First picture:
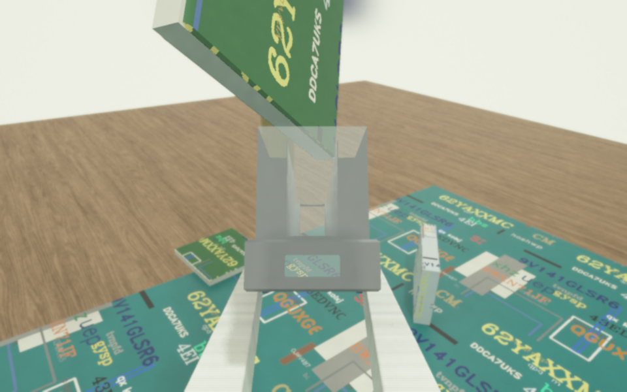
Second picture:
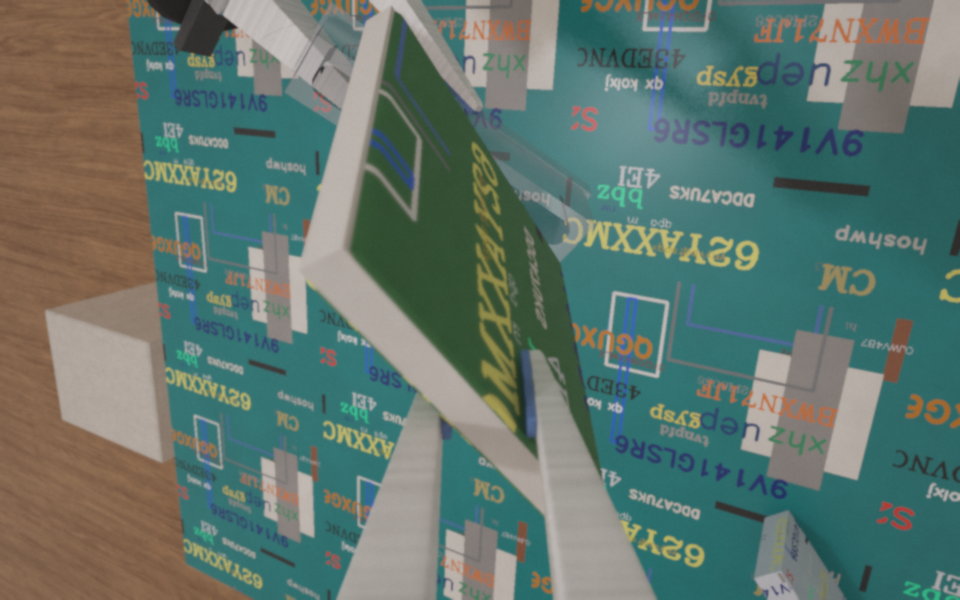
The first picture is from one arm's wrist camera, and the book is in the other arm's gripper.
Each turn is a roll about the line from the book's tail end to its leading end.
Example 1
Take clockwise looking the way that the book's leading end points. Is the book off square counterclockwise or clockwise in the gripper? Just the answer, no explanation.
counterclockwise
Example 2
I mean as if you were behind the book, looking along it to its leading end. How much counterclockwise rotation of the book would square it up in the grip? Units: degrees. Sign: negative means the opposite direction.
-28
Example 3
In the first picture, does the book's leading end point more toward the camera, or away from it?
toward
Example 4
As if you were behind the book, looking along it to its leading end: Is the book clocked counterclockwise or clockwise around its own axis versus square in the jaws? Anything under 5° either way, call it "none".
counterclockwise
